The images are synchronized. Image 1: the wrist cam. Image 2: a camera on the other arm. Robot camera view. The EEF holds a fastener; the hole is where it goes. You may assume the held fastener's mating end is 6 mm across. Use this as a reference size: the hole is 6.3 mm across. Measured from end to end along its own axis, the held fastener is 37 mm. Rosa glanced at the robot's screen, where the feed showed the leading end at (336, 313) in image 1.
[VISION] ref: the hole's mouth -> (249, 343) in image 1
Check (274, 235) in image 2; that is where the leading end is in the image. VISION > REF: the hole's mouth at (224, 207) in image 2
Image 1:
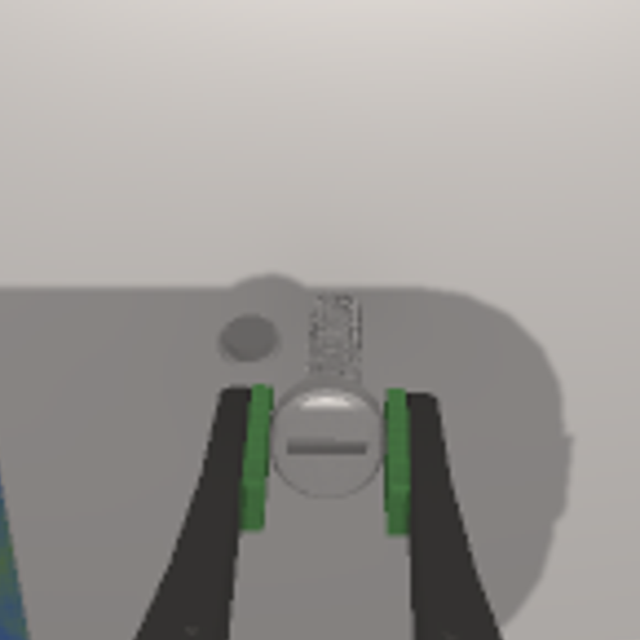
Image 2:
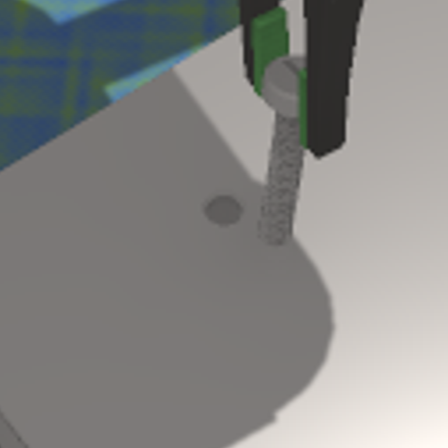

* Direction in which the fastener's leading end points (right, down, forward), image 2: [-0.09, 0.69, 0.72]
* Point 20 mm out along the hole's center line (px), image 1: (257, 444)
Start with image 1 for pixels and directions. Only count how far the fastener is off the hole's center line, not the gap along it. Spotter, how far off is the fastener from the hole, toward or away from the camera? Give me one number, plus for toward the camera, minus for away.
+3.0 mm
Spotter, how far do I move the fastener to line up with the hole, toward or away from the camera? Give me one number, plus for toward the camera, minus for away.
-3.0 mm
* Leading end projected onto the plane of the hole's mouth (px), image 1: (336, 309)
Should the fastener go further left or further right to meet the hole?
left
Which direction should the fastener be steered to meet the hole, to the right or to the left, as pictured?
It should be steered to the left.
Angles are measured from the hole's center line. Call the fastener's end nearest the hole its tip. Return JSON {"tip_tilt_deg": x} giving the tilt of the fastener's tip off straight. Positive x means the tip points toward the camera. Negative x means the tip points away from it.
{"tip_tilt_deg": -11.8}
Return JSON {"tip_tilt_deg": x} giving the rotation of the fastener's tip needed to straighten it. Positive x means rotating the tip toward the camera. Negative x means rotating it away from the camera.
{"tip_tilt_deg": 11.8}
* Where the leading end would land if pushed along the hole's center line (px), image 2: (274, 237)
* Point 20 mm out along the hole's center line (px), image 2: (222, 141)
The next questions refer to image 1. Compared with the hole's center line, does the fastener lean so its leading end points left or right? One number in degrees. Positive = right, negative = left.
+5.5
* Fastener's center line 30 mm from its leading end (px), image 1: (329, 419)
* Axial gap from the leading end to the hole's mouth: 0.7 mm
